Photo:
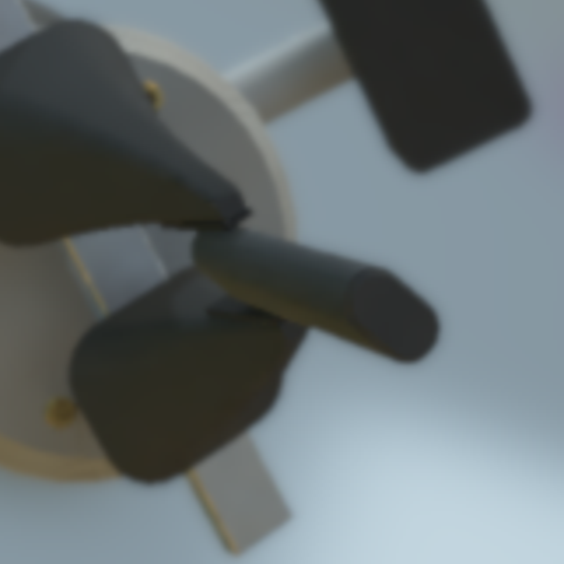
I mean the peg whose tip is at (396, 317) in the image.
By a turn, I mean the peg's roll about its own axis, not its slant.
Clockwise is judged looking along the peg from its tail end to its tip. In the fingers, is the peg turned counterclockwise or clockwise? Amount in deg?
Clockwise, 24 degrees
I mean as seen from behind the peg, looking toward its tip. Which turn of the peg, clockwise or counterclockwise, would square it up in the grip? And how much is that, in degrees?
Counterclockwise, 24 degrees
